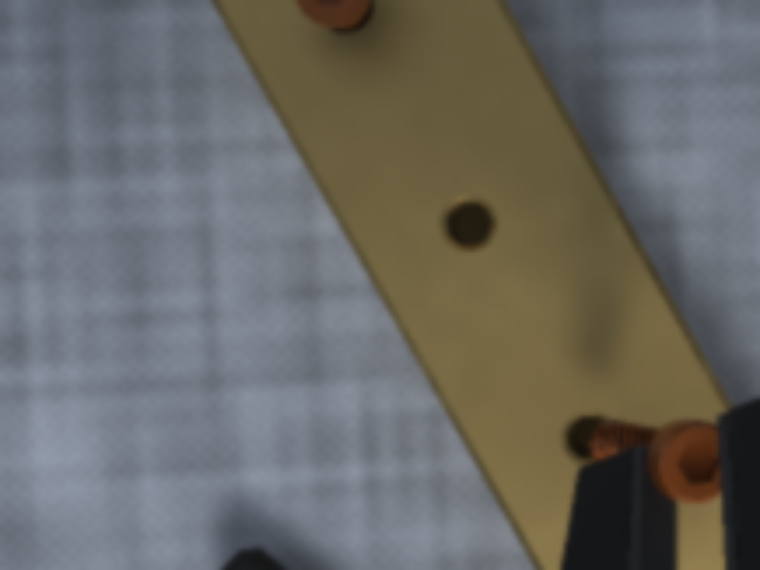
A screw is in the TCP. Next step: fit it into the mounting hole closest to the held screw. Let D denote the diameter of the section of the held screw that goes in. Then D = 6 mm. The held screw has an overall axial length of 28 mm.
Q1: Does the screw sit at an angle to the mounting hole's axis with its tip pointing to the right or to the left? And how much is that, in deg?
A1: left, 19°
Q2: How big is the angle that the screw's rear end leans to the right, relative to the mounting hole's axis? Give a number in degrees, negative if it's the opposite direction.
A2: 19
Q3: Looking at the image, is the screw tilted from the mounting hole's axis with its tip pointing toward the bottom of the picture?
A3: yes
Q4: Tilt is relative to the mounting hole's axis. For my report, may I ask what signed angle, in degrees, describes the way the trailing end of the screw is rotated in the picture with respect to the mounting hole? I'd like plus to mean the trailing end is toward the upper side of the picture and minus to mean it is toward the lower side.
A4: +2°
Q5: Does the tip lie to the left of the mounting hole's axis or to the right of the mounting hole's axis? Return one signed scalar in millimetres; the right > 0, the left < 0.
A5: 3
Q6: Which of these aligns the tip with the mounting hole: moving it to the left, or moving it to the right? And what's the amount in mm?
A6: left, 3 mm
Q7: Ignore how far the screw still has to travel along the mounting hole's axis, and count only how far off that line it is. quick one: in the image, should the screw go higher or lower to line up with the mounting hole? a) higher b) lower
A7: b
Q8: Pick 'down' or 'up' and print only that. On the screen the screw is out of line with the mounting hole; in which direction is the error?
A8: up
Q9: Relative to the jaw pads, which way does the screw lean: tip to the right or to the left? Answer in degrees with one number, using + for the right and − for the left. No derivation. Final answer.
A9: -33
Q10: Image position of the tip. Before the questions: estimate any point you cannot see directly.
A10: (611, 442)
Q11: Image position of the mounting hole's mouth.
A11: (590, 438)
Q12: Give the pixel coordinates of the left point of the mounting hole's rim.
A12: (567, 439)
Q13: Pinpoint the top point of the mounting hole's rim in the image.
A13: (590, 416)
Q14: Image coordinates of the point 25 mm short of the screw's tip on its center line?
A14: (687, 459)
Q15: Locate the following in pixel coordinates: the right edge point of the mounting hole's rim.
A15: (612, 438)
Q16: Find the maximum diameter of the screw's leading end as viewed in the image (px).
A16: 45 px
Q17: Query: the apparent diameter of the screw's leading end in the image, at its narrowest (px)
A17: 41 px
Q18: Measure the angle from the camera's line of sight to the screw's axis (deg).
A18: 21°
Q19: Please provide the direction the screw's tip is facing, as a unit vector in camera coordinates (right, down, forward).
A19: [-0.42, 0.05, 0.91]
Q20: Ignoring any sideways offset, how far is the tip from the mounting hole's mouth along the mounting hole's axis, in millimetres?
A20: Hard to tell when looking along the axis: about 7 to 26 mm. A side view would settle it.
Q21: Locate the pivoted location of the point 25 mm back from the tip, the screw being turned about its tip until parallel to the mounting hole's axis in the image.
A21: (616, 471)
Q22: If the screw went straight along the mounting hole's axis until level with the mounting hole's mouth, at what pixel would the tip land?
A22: (609, 432)
